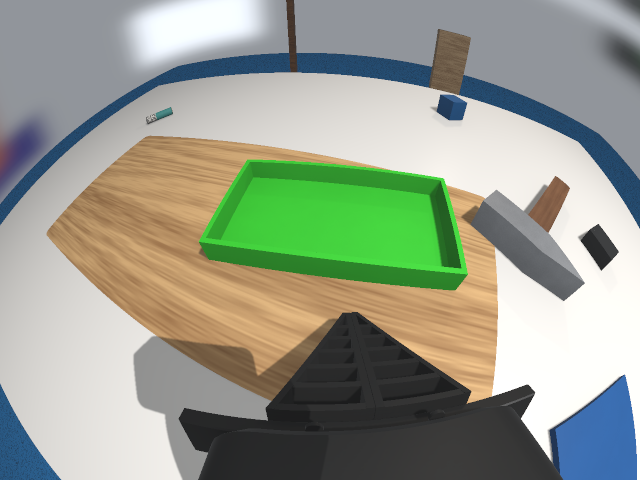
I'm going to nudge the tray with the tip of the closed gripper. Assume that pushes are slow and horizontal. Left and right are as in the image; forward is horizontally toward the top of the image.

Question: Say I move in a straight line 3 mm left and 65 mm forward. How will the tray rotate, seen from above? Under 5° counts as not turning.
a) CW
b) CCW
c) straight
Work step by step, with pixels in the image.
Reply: The push goes from (349, 324) to (339, 232).
In the image, it goes mostly up.
The center of mass is at (337, 217). Projected to the push's height, it's at (337, 211).
The push's line passes through the center of mass.
Pushing up, through the center of mass, slides it with almost no turn.
Answer: c

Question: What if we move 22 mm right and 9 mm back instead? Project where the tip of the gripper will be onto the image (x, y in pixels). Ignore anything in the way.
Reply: (391, 338)

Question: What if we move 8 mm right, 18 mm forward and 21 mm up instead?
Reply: (366, 274)
